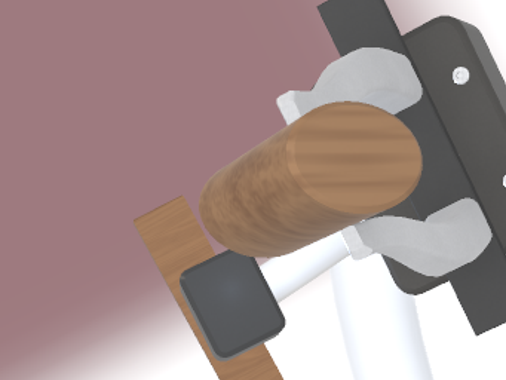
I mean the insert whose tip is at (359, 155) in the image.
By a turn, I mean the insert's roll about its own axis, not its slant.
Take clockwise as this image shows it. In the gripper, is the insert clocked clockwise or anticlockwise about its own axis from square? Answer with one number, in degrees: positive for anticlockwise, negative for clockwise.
-19
